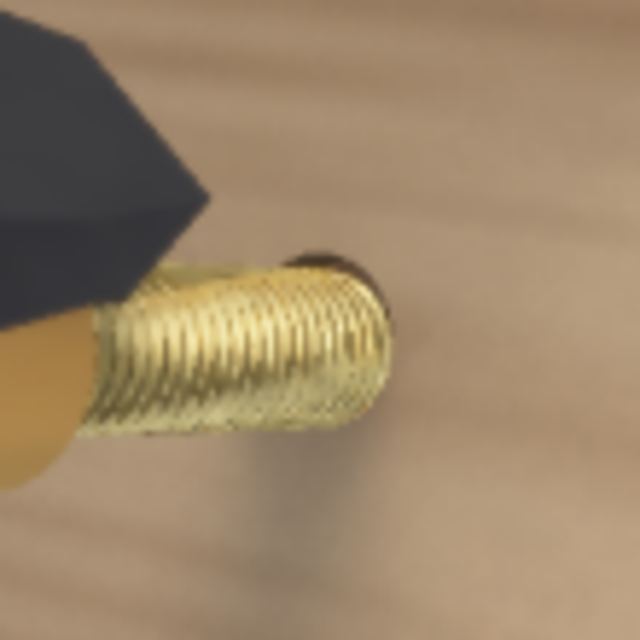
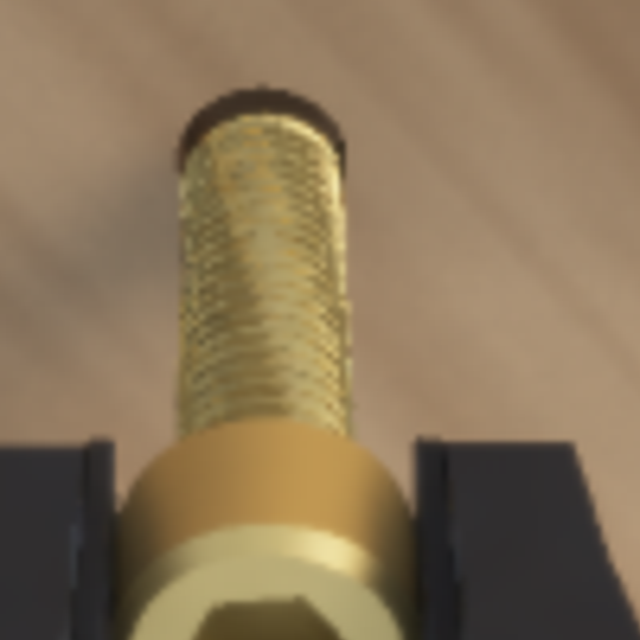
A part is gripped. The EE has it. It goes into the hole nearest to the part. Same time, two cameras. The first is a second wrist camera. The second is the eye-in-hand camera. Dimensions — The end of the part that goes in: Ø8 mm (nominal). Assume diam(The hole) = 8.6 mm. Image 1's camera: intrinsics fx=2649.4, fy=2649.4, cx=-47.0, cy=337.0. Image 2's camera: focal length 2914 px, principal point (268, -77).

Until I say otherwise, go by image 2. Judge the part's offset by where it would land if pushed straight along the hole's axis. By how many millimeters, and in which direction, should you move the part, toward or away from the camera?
0.8 mm toward the camera
